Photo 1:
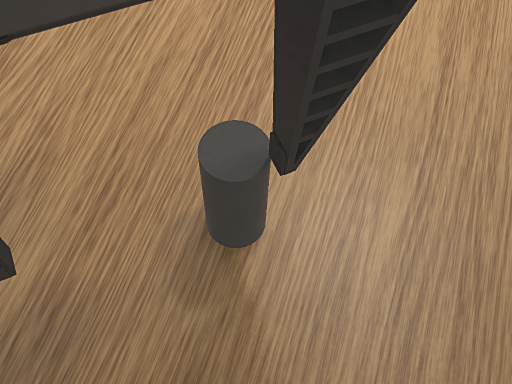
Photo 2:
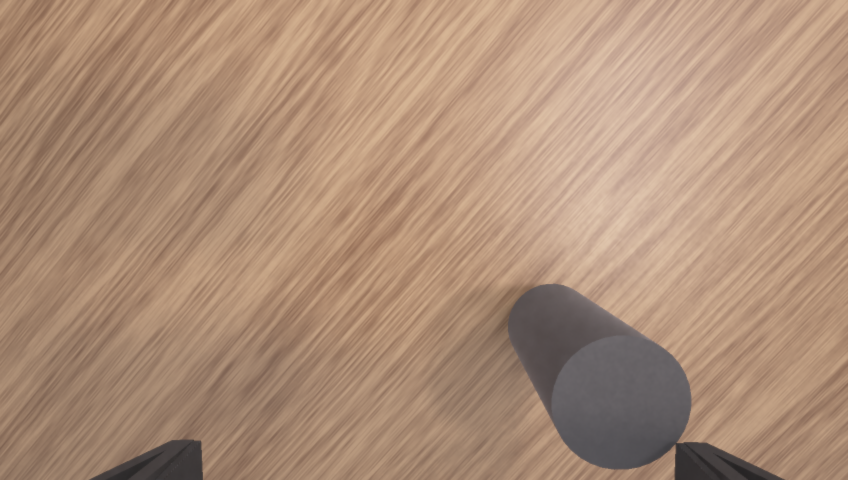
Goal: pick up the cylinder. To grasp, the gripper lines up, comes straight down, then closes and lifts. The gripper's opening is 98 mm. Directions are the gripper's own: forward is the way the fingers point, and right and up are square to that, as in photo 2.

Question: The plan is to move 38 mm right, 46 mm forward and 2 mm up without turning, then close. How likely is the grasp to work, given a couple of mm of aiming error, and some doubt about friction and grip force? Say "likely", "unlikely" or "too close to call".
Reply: likely

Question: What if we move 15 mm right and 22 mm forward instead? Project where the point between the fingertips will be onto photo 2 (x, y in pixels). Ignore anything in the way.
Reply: (496, 419)

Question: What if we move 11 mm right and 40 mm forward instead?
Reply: (474, 391)

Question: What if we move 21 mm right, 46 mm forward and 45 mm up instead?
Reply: (506, 232)

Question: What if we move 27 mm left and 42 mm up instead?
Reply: (302, 268)

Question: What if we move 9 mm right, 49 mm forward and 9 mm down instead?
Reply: (463, 408)

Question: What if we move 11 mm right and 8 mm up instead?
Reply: (487, 431)
